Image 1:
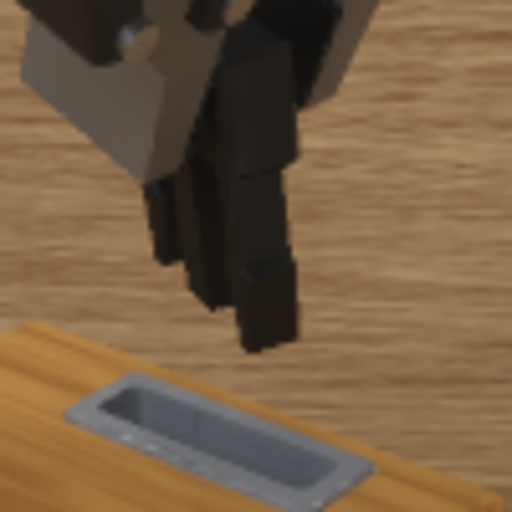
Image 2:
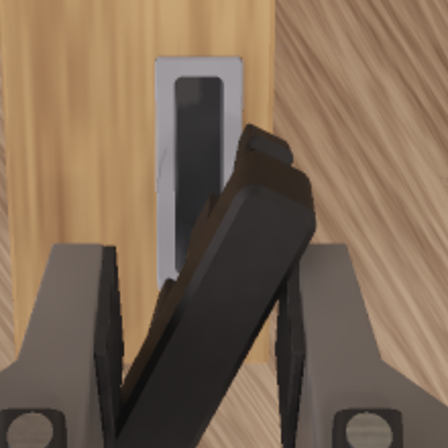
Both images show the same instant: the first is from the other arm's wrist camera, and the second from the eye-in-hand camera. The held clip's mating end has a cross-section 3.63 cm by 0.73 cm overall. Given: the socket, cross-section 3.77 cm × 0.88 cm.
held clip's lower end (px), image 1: (224, 296)
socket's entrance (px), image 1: (215, 435)
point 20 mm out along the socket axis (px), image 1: (207, 303)
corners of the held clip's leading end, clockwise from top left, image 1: (153, 257), (201, 243), (302, 338), (249, 355)
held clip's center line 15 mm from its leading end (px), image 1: (211, 192)
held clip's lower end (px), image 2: (222, 220)
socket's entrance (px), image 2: (199, 178)
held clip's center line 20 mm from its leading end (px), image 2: (216, 272)
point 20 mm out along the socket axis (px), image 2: (199, 222)
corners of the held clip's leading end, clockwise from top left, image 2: (247, 121), (289, 142), (197, 314), (157, 295)
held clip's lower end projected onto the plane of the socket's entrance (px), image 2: (219, 177)
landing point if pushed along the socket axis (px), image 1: (231, 423)
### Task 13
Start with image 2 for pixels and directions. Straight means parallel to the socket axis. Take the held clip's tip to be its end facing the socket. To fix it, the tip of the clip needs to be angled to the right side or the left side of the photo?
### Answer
It needs to be angled to the left side.
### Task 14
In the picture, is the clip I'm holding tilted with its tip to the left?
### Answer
No
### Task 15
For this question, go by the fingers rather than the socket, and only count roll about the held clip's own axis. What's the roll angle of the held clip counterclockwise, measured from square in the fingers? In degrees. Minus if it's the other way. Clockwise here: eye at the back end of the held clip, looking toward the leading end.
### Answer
-26
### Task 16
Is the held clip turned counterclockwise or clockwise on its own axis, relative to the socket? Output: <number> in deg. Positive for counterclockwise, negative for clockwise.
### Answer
-26
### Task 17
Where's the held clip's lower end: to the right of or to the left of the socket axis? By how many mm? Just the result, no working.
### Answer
right, 4 mm
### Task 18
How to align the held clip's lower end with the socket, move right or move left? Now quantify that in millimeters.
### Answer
left, 4 mm
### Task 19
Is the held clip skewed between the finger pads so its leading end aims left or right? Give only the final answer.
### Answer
right
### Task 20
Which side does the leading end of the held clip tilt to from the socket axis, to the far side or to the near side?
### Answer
far side
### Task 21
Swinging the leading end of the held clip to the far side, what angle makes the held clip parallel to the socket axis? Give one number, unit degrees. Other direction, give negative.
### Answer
-2
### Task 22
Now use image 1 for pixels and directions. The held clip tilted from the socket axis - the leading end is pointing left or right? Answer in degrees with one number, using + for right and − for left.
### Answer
4
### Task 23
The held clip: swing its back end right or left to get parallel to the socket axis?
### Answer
right
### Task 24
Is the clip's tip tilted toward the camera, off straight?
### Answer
No.
